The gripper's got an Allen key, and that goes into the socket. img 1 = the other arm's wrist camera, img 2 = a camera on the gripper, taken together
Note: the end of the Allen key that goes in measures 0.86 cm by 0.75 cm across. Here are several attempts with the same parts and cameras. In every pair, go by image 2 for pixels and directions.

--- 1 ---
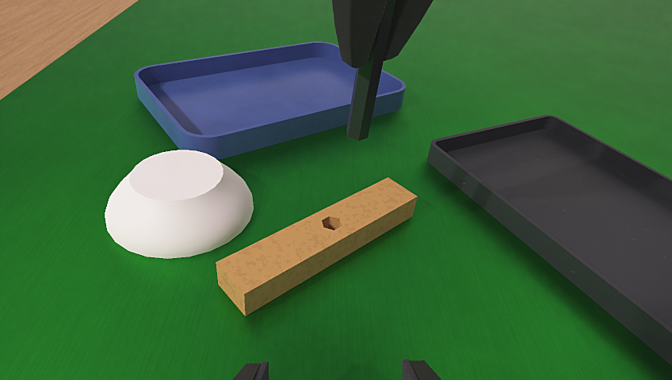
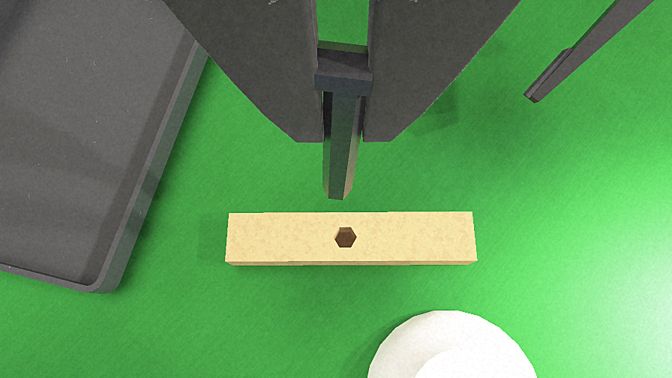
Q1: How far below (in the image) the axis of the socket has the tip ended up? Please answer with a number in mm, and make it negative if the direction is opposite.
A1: -5

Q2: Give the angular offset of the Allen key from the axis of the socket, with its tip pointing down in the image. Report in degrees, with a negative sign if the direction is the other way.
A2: 5.6

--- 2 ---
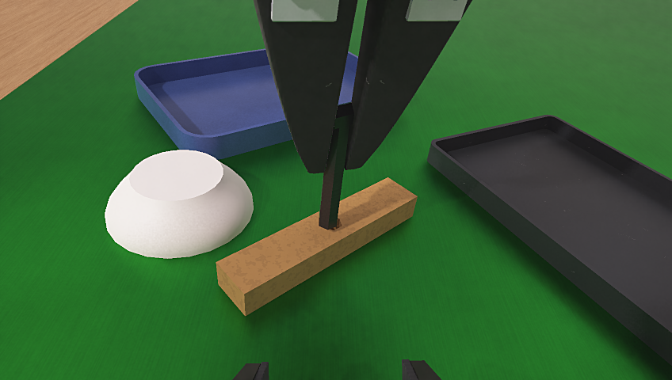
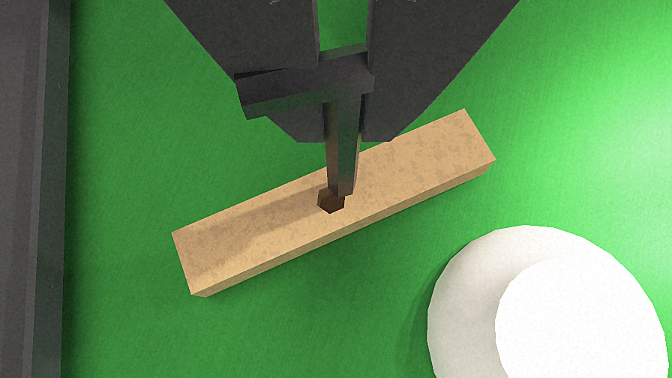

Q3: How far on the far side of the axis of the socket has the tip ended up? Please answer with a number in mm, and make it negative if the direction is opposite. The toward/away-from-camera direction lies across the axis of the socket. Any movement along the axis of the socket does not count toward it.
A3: 3

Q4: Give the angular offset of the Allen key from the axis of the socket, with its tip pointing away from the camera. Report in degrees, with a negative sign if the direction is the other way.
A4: -3.2
